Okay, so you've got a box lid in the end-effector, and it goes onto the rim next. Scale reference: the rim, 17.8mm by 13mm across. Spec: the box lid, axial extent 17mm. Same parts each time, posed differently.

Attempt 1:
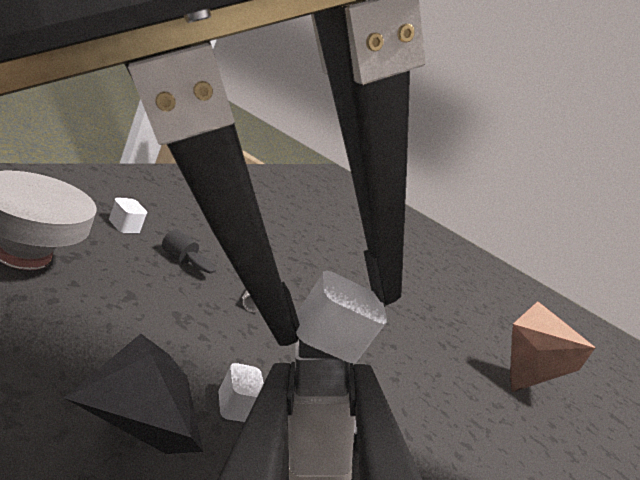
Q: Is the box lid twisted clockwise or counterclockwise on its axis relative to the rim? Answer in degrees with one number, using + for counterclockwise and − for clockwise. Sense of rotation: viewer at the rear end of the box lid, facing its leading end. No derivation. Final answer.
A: -0.3
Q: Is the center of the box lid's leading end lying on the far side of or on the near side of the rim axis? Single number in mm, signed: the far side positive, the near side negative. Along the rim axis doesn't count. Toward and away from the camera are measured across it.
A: -1.4
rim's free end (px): [322, 346]

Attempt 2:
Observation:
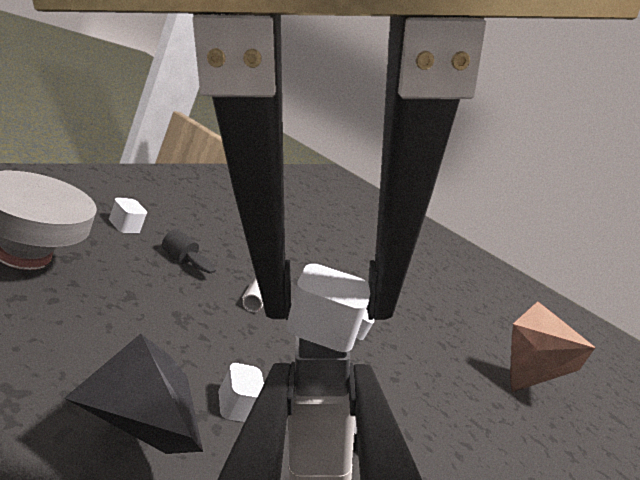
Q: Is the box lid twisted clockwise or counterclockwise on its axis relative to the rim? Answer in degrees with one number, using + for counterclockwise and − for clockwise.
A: -14.1
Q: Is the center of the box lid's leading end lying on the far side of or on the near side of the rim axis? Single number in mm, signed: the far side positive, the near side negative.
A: 2.0
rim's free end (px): [322, 346]

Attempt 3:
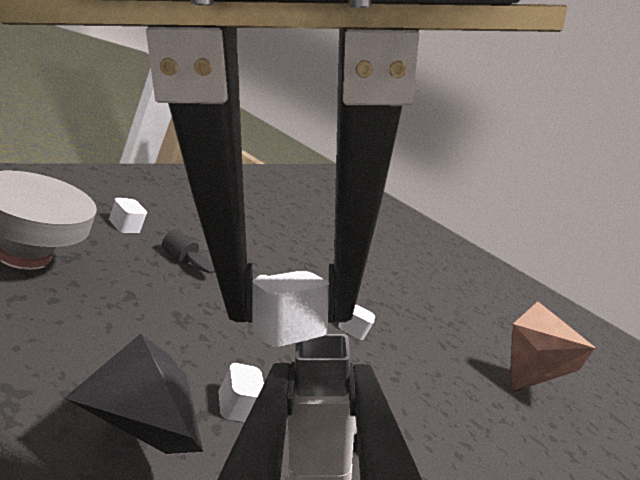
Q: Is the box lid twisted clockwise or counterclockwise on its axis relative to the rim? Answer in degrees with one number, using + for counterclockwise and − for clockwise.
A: 31.8
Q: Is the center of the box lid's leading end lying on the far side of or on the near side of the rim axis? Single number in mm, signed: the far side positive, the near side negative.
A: 4.2
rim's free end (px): [322, 346]

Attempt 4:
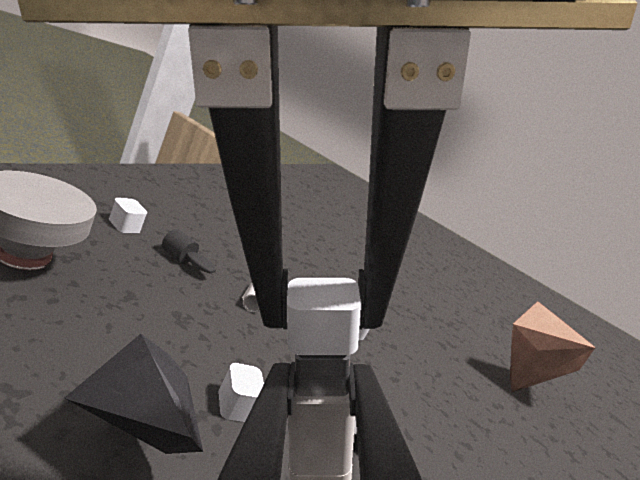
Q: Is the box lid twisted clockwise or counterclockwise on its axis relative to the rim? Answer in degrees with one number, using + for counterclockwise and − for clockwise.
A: 0.0
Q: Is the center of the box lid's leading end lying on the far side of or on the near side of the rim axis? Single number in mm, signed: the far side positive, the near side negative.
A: 0.0
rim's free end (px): [322, 346]

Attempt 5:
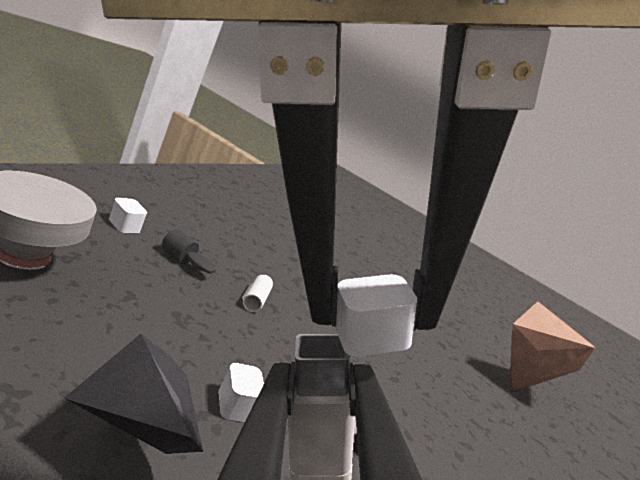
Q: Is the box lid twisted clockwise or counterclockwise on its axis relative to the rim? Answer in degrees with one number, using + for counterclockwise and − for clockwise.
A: 12.0
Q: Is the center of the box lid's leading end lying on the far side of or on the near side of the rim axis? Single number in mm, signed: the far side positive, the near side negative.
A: 1.4
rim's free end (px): [322, 346]

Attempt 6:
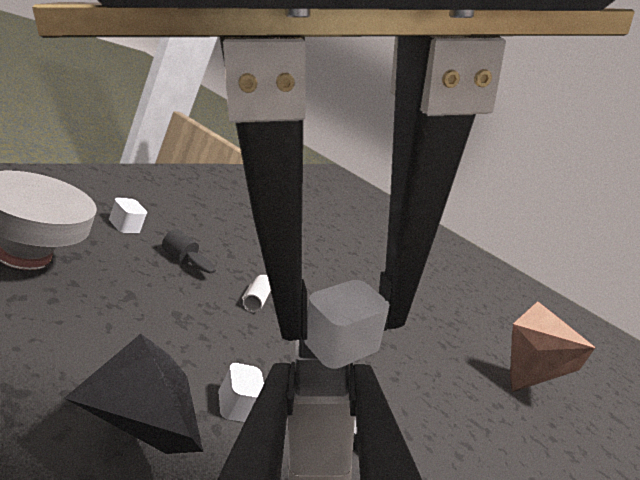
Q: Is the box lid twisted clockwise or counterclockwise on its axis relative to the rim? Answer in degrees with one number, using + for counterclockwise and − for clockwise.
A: 33.9
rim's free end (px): [322, 346]

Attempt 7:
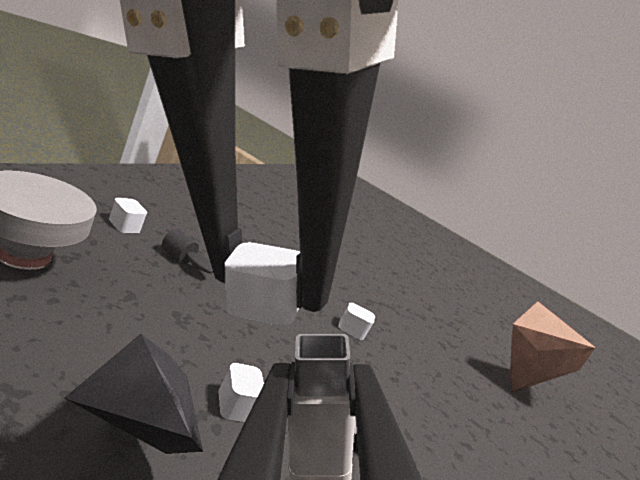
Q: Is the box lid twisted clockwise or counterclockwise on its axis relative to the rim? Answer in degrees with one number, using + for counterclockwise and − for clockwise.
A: -13.0
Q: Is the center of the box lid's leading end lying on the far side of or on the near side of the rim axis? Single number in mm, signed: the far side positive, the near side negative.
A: 5.9
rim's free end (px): [322, 346]

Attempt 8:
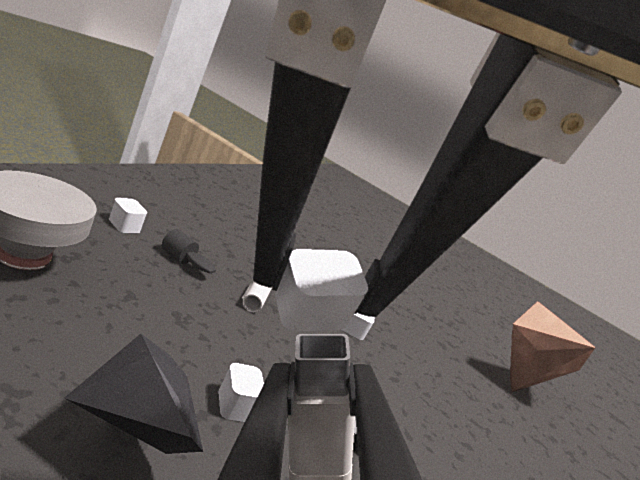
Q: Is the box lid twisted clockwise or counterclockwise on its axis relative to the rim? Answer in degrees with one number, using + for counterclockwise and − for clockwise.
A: 16.5
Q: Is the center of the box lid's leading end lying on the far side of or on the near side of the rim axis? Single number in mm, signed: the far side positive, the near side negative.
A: 0.2
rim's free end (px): [322, 346]
